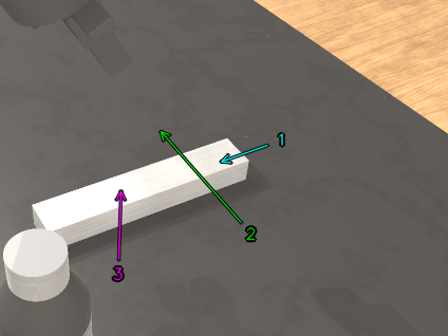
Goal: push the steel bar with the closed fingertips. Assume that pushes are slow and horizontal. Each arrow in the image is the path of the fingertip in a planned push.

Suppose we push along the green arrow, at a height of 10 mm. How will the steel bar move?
It slides, and turns counterclockwise by about 45° (seen from above).
